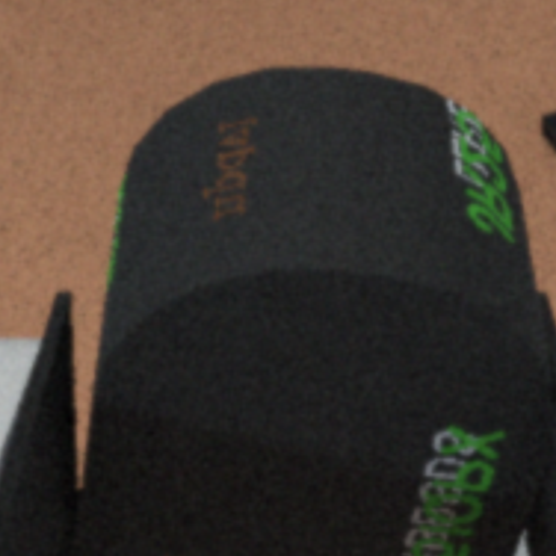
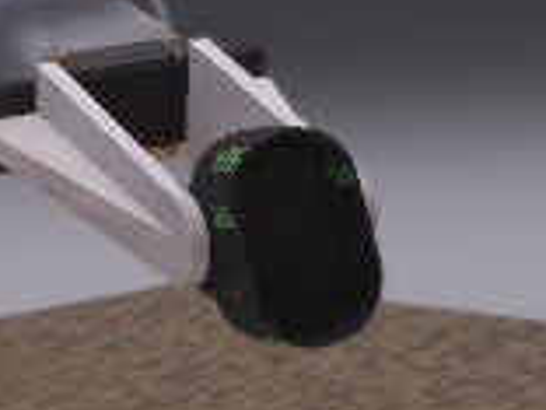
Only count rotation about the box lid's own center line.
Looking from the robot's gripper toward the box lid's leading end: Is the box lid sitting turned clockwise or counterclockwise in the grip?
Clockwise
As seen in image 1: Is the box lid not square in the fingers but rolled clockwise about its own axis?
Yes
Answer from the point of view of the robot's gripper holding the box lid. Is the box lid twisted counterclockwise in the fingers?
No
